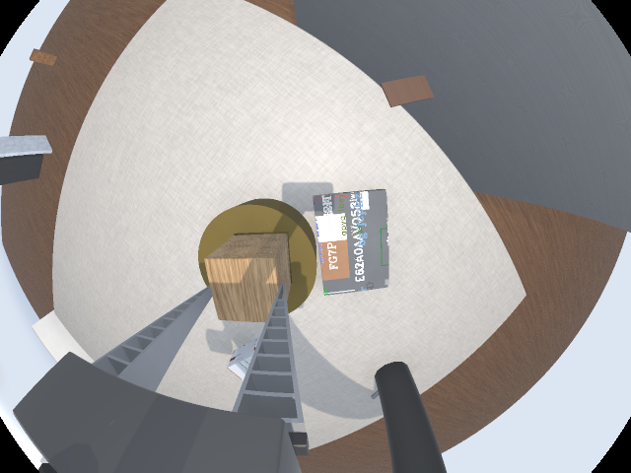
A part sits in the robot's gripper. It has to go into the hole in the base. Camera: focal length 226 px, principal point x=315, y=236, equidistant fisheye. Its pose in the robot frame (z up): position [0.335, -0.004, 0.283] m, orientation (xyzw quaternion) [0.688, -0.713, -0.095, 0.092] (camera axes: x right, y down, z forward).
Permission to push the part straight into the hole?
Yes. It's lined up and straight, so slide it straight in.

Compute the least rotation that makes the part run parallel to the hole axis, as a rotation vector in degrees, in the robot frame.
[0, 0, 0]

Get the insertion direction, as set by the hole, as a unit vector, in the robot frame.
[0.00, 0.00, -1.00]

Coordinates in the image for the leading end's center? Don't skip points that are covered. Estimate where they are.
x=262, y=260

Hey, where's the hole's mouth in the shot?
x=263, y=259

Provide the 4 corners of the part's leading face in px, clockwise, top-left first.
x=234, y=235, x=287, y=233, x=291, y=284, x=241, y=284

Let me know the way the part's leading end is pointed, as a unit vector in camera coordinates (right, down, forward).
[0.00, -0.26, 0.96]

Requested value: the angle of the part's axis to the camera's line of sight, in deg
25.2°

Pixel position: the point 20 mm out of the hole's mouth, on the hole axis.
x=258, y=266

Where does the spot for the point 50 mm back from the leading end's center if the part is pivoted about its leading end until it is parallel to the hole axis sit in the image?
x=249, y=281

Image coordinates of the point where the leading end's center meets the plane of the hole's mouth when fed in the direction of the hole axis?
x=263, y=259

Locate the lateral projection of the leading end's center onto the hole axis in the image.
x=262, y=259
